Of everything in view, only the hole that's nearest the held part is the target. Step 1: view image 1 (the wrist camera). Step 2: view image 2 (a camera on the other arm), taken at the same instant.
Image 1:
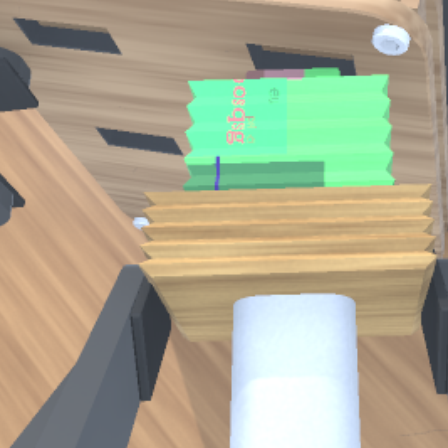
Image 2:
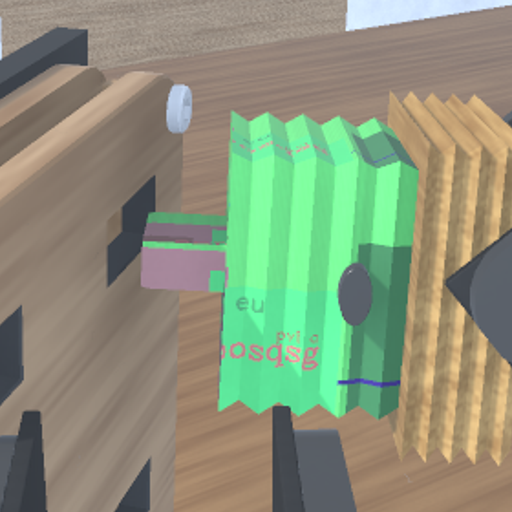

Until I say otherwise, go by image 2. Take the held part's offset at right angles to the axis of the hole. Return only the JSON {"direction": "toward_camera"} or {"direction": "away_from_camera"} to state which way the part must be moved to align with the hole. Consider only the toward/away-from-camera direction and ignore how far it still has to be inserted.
{"direction": "away_from_camera"}
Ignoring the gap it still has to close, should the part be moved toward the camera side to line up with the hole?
No
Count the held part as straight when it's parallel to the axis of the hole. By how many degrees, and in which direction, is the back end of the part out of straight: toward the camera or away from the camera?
13.6°, away from the camera
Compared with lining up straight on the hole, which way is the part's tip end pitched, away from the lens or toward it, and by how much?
Toward the lens, 13.6°
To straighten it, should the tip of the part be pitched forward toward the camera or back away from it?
The tip should be pitched back away from the camera.
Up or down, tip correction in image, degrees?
Up 4.1°
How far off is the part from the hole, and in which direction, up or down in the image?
2.1 mm down
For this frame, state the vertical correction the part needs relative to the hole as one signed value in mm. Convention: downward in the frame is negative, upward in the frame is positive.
+2.1 mm
